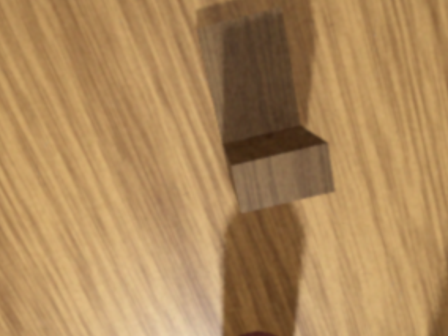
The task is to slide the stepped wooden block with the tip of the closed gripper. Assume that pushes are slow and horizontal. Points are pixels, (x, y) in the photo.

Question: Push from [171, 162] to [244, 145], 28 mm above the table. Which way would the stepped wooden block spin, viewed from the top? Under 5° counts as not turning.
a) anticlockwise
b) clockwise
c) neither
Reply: c
